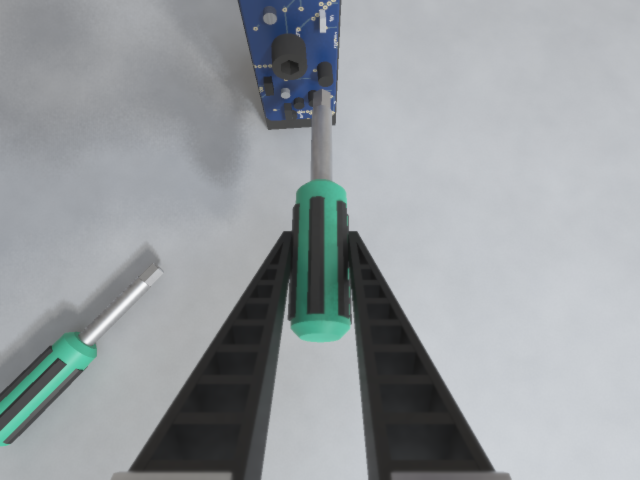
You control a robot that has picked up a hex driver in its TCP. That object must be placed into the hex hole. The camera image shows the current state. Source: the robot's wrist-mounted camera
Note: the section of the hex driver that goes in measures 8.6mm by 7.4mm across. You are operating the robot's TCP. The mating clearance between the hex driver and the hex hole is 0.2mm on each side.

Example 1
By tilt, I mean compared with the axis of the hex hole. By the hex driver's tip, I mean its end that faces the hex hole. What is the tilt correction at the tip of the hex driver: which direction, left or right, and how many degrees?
Left, 5°
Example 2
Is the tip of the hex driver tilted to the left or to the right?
The tip is tilted to the right.
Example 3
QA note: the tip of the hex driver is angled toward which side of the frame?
Right
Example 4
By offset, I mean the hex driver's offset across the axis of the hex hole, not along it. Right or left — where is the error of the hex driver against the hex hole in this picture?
Right
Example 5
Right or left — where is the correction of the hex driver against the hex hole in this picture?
Left
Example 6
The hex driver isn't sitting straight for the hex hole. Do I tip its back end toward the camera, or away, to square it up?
Away
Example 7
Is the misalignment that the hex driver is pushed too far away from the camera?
Yes
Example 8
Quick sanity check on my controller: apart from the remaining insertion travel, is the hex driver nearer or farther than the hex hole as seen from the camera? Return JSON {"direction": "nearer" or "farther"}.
{"direction": "farther"}
